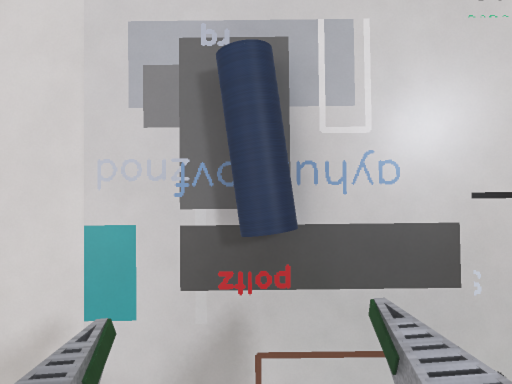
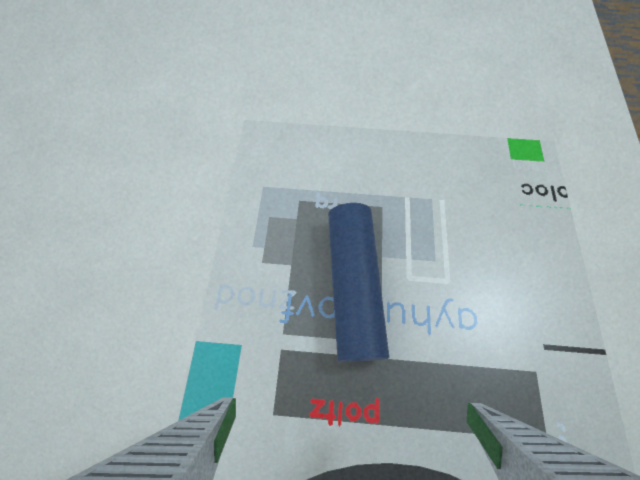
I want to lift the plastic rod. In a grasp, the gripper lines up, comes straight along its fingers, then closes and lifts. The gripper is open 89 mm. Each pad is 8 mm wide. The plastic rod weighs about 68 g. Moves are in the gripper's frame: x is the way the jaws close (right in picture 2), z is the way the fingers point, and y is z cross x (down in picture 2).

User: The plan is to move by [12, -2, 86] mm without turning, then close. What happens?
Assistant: It's held firmly, and lifts cleanly.

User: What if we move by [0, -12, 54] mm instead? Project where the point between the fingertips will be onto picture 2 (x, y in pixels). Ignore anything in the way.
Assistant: [343, 326]

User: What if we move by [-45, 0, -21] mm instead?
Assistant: [217, 447]
